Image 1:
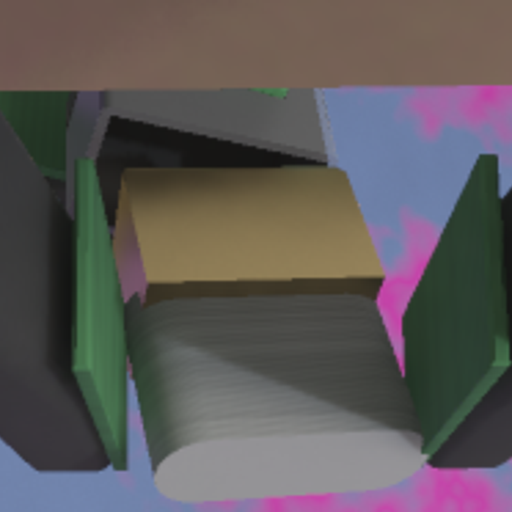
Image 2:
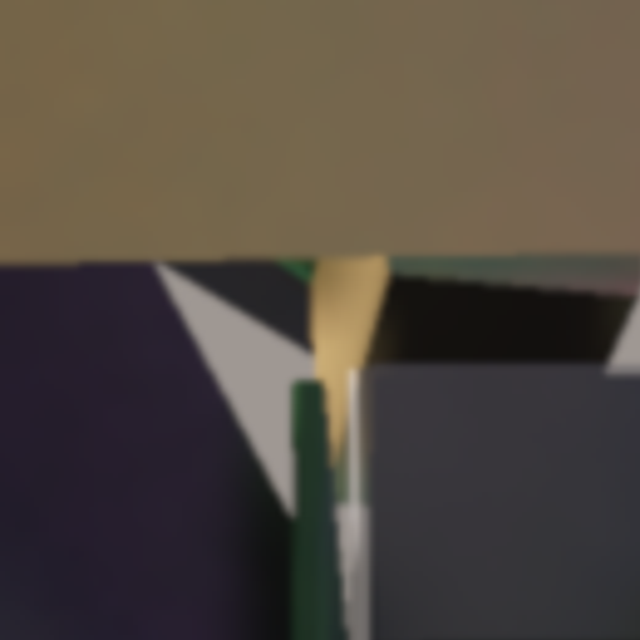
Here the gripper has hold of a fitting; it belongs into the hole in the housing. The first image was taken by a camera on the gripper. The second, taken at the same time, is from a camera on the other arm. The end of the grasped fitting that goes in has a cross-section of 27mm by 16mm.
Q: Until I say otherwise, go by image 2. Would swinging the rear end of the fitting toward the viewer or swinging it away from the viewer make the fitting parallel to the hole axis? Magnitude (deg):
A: 6.8° toward
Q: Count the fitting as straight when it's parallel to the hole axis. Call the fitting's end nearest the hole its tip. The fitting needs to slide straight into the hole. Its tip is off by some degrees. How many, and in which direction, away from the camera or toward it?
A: 6.8 degrees, toward the camera.
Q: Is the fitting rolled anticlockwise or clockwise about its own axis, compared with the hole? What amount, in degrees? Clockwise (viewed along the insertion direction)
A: 9.3° anticlockwise
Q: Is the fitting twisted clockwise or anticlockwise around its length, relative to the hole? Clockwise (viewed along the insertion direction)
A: Anticlockwise
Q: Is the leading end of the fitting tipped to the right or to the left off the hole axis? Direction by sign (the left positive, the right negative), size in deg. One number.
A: -1.1
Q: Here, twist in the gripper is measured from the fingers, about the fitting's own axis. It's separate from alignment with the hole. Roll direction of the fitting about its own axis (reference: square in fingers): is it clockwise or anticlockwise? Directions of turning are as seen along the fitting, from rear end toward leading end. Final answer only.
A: Clockwise
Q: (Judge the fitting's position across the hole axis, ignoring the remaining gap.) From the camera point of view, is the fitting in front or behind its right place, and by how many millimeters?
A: Behind, 2 mm
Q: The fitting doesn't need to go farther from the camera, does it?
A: No, it doesn't.
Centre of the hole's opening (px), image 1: x=200, y=191
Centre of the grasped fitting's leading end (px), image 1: x=223, y=215
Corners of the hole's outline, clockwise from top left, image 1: x=110, y=114, x=328, y=162, x=279, y=259, x=75, y=220
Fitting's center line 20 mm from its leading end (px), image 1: x=257, y=338
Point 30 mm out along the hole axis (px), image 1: x=219, y=372
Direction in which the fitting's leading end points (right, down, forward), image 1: [-0.19, -0.80, 0.58]
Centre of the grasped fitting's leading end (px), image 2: x=470, y=406
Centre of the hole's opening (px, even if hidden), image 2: x=505, y=480
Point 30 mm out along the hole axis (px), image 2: x=493, y=62
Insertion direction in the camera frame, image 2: [0.01, 0.97, -0.26]
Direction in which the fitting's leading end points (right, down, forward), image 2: [0.03, 0.93, -0.37]
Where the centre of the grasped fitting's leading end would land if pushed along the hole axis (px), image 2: x=472, y=493
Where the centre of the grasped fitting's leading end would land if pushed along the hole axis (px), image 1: x=219, y=183
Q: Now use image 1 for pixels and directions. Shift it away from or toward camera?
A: Away
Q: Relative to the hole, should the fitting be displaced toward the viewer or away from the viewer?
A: Away from the viewer
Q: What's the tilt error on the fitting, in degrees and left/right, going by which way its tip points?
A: 6.5° left
